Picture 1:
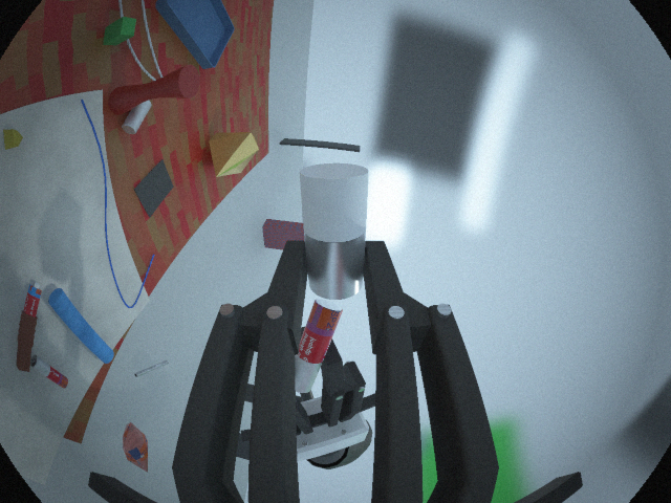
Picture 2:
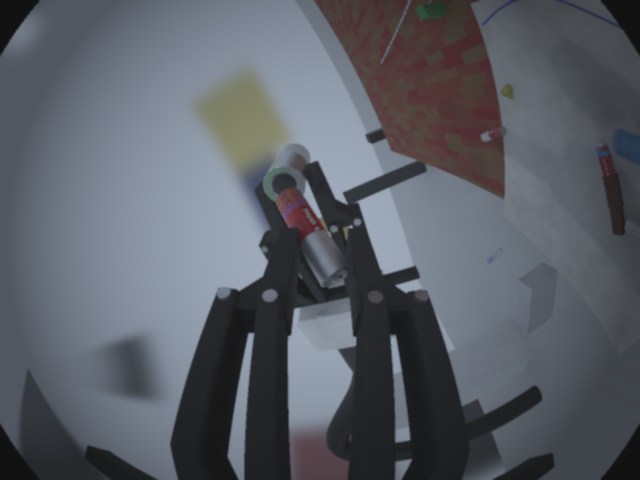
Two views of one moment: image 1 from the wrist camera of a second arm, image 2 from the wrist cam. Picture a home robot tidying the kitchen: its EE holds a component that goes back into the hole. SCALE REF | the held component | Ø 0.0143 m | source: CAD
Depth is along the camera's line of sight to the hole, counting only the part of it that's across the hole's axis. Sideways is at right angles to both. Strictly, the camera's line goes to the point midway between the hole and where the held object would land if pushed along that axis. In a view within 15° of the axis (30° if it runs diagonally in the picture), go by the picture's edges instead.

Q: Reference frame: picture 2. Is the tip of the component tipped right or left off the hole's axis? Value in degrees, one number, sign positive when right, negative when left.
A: -34
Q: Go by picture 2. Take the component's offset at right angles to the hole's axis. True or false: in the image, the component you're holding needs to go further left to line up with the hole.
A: True
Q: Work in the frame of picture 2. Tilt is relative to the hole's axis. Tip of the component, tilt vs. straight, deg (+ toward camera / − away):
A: 8°
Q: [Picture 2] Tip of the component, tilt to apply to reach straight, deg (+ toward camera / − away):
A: -8°
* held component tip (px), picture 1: x=329, y=304
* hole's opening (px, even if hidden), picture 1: x=335, y=281
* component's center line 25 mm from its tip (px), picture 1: x=312, y=348
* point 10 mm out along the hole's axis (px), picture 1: x=336, y=297
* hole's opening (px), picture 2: x=284, y=186
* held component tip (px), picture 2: x=288, y=197
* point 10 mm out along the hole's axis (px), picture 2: x=281, y=194
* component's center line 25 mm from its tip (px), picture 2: x=309, y=233
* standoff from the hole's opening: 11.9 mm
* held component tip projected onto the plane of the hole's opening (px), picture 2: x=291, y=188
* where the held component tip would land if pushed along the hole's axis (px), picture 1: x=328, y=285
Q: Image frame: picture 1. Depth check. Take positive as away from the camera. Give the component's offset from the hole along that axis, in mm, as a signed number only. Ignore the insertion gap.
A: -2.6
